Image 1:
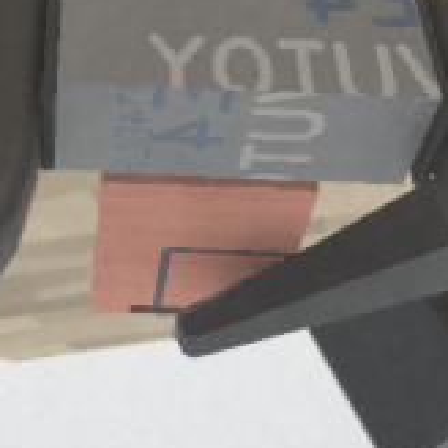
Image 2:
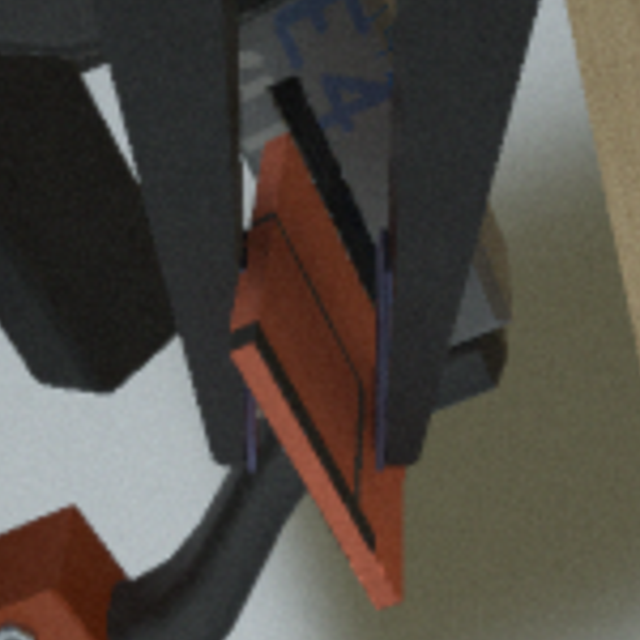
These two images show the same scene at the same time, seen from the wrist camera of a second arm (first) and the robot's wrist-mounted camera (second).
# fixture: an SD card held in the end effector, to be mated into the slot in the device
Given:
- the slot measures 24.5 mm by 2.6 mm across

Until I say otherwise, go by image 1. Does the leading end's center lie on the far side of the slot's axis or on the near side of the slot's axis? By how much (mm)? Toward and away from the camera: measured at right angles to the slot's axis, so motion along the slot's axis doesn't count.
0.0 mm

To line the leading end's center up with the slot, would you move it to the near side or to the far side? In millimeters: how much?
0.0 mm

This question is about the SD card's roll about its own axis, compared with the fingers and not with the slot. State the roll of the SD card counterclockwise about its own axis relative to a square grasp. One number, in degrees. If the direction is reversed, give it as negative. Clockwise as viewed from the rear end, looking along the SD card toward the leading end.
+26

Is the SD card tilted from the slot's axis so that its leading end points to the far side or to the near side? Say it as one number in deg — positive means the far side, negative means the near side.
0
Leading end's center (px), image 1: (209, 177)
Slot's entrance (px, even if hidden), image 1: (222, 127)
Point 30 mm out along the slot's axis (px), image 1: (192, 264)
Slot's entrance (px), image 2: (343, 212)
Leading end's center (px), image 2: (340, 266)
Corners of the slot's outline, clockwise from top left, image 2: (268, 88), (295, 74), (409, 320), (384, 331)
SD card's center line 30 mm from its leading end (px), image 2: (322, 471)
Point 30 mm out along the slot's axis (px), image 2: (327, 392)
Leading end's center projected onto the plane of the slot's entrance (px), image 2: (344, 213)
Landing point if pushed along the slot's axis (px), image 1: (220, 126)
